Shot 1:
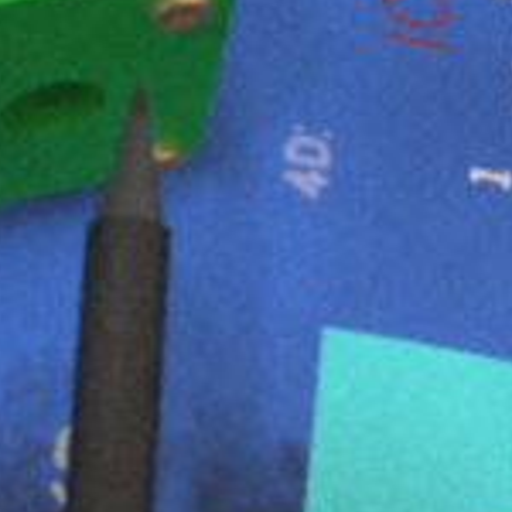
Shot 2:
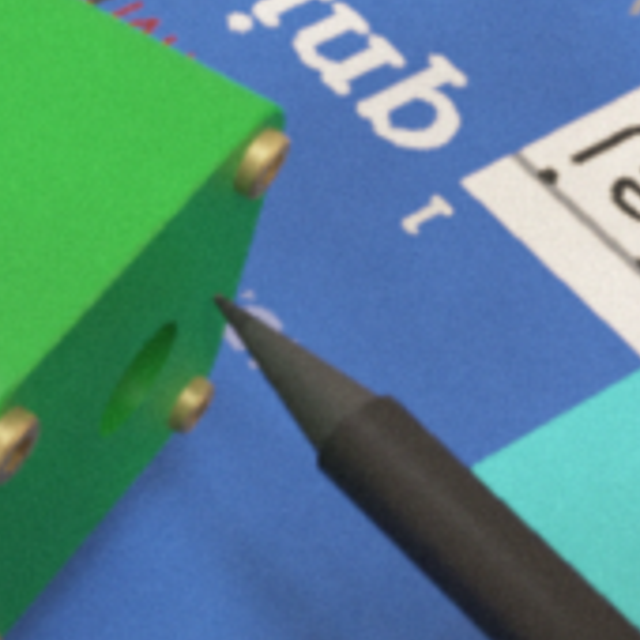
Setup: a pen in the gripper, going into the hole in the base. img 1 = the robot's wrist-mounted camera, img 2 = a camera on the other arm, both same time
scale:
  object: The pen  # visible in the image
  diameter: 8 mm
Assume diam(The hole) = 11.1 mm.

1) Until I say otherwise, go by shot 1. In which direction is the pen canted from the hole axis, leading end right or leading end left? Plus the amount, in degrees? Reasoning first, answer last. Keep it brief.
Leading end at (139, 87)
30 mm back along its center line: (118, 370)
If it were straight, that would be at (216, 367)
The difference has a component of 95.6 px left
At about 11.0 px/mm, that's 95.6 / 11.0 = 8.7 mm
Its back end leans asin(8.7 / 30) = 17° that way, so its leading end points right
So: right, 17°

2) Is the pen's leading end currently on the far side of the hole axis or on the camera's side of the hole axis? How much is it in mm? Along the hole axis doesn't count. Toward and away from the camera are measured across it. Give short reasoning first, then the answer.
Shot 1: leading end at (139, 87), hole at (52, 109)
Shot 2: leading end at (216, 297), hole at (138, 379)
Let g be the gap along the axis, d the offset away from shot 1's camera, and s the offset to the right in shot 1
s ≈ 8.8 mm
In shot 1 it looks -0.1 mm out along the axis: 0.89 g + 0.46 d - 0.02 s = -0.1
In shot 2 it looks -9.1 mm across the axis (down is positive): 0.44 d - 0.9 s = -9.1
Solving: g = 1.5 mm, d = -2.7 mm
So: camera's side, 2.7 mm

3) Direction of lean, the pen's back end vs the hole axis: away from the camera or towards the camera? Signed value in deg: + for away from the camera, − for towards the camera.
-5

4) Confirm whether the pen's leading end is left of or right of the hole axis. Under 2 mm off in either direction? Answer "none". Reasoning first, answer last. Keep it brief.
Leading end at (139, 87), hole at (52, 109)
Gap along the axis ≈ 1.4 mm
Pushed straight in, it lands at (136, 76)
Its miss has a component of 89.4 px right
Scale that way ≈ 10.13 px/mm
Offset = 89.4 / 10.13 = 8.8 mm
So: right
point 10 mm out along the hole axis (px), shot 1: (74, 193)
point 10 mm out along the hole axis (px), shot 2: (243, 445)
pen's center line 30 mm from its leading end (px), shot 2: (488, 561)
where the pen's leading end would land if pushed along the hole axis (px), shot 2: (202, 288)
